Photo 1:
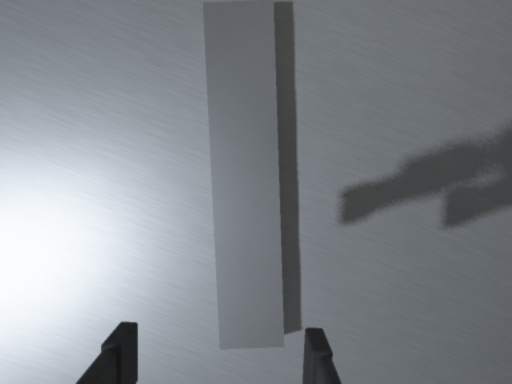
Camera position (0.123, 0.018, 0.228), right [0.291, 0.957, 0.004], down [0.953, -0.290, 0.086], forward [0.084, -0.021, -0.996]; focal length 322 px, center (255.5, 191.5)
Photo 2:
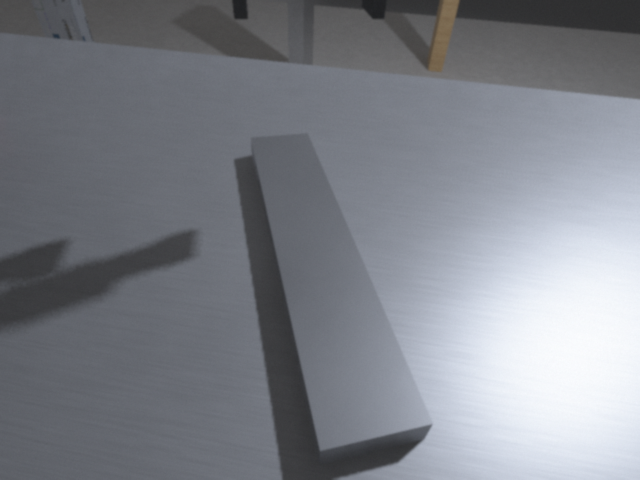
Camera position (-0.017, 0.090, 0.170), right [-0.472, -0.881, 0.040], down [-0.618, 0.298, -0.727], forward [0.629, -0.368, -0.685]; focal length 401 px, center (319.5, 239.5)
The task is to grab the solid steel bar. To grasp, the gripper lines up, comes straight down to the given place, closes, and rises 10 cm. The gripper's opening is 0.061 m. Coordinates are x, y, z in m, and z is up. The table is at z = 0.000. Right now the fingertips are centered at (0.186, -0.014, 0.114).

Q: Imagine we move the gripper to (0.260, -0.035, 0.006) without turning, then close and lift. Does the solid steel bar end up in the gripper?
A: No
